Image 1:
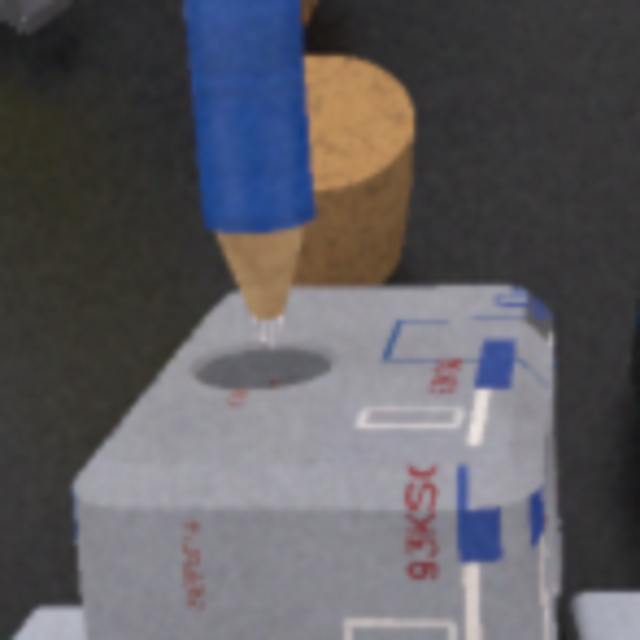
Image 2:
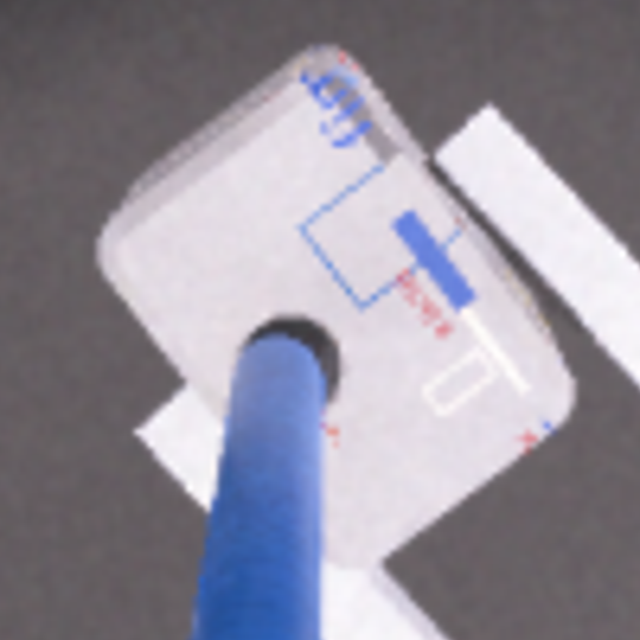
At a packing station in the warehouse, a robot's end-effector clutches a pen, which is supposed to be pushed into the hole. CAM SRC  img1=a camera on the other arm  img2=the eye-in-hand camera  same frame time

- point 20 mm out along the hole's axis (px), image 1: [250, 150]
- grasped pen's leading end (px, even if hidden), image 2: [278, 353]
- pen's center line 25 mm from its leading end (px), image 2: [274, 411]

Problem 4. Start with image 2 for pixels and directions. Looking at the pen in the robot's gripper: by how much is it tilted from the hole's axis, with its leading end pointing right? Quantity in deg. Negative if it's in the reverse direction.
-1
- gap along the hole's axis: 0.9 mm
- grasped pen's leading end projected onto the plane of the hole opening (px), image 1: [271, 355]
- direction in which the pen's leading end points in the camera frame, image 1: [0.05, 0.98, 0.20]
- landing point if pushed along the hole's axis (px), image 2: [279, 352]
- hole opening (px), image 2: [289, 368]

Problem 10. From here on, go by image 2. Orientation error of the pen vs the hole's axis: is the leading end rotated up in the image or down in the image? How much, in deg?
2° up

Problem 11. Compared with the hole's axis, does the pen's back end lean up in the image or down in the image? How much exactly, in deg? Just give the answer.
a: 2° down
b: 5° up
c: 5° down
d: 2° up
a
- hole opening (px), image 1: [263, 363]
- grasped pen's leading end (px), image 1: [270, 346]
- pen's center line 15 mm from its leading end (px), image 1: [257, 190]

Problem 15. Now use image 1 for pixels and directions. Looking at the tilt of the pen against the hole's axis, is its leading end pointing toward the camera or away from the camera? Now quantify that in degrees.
2° away
